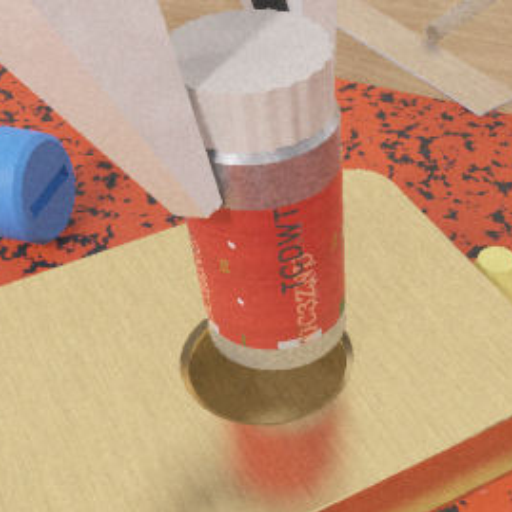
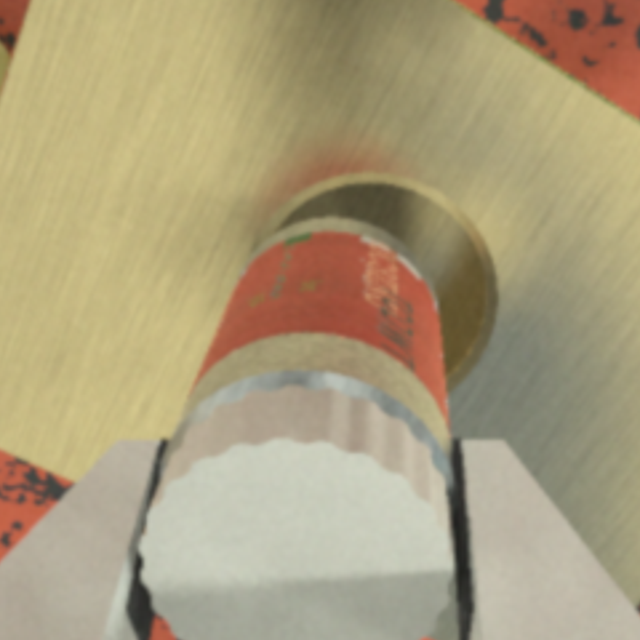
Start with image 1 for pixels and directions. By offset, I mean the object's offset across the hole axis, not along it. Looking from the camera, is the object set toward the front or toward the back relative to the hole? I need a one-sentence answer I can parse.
It is set toward the back.

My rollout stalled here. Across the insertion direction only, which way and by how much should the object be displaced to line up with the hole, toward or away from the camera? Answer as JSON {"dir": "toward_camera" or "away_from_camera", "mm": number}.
{"dir": "toward_camera", "mm": 5}

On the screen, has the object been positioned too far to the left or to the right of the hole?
It has been positioned too far to the right.

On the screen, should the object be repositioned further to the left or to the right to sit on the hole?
It should be repositioned further to the left.

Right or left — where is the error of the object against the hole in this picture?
Right

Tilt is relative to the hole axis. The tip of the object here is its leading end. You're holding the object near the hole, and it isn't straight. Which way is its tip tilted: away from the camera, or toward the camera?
toward
